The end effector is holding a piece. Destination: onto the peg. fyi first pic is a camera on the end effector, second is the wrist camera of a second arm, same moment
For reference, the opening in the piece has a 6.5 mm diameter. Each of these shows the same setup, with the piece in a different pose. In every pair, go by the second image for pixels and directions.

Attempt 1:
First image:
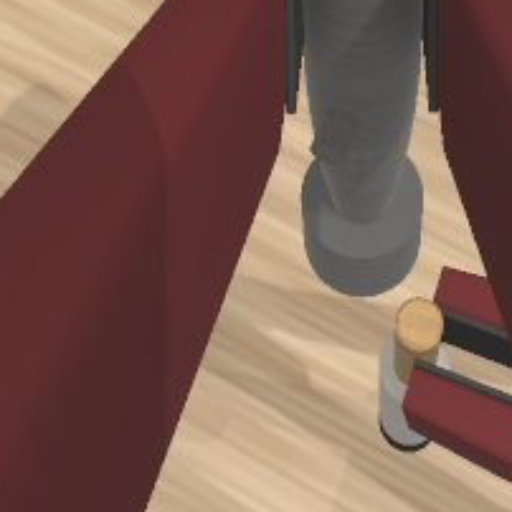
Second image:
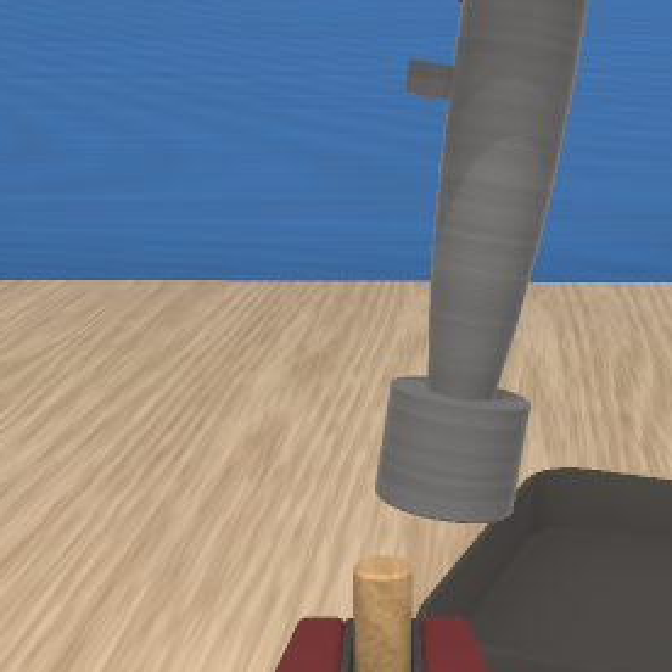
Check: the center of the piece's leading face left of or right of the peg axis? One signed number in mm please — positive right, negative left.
6.3
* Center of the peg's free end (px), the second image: [383, 564]
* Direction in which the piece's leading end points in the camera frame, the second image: [-0.15, 0.97, 0.20]
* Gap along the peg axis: 3.4 mm

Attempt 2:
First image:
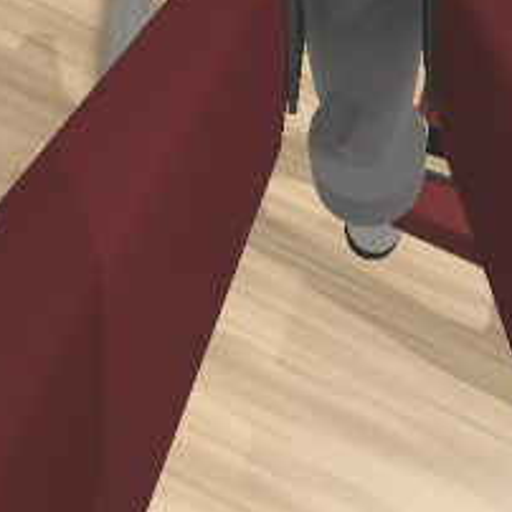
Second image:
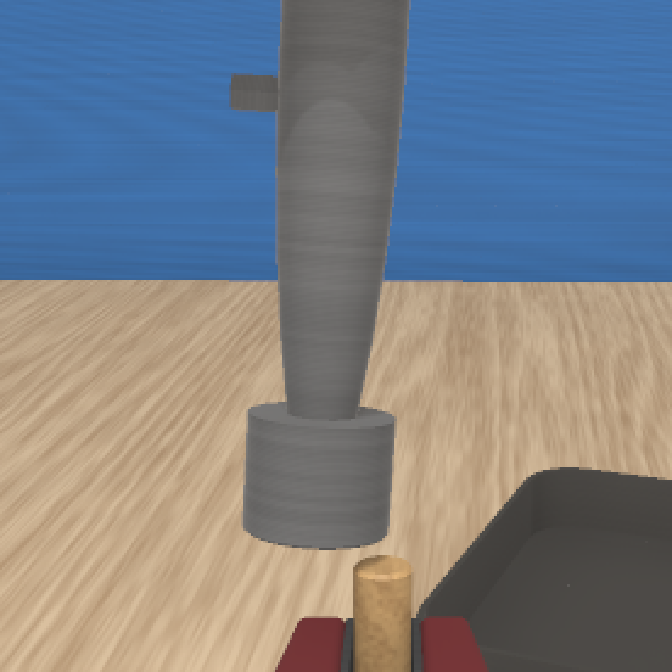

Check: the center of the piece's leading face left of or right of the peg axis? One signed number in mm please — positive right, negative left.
-6.9
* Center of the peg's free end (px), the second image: [383, 564]
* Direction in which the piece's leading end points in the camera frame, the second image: [-0.07, 0.98, 0.16]
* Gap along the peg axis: 2.5 mm

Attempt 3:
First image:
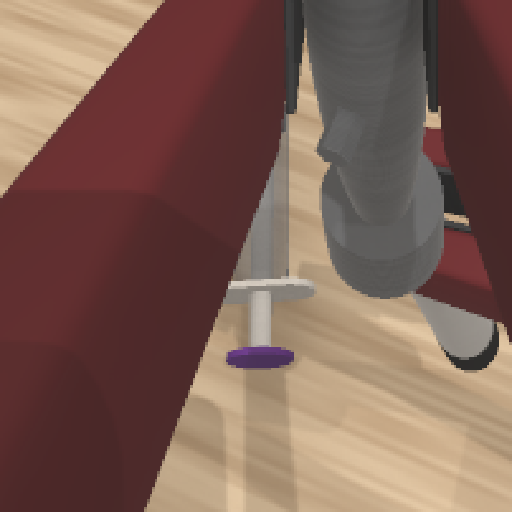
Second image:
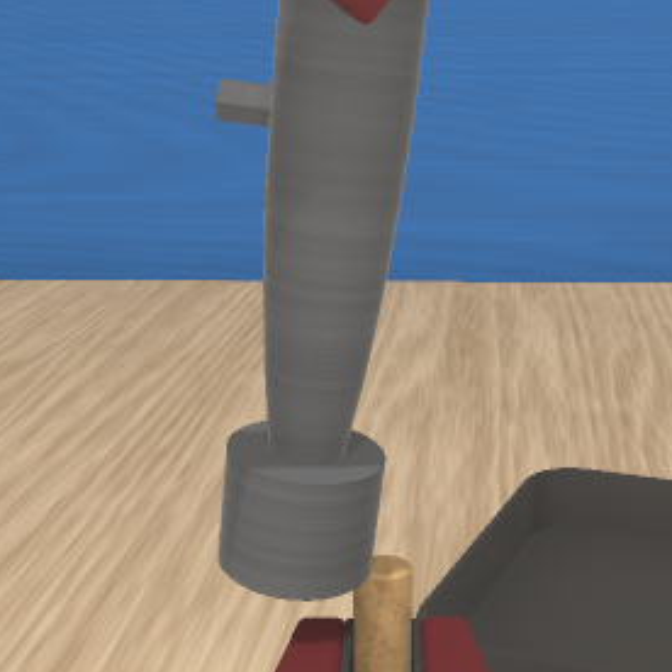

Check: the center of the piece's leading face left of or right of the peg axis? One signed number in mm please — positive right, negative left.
-8.9
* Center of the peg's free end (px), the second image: [383, 564]
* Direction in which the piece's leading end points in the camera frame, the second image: [-0.12, 0.93, 0.36]
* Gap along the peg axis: 1.4 mm
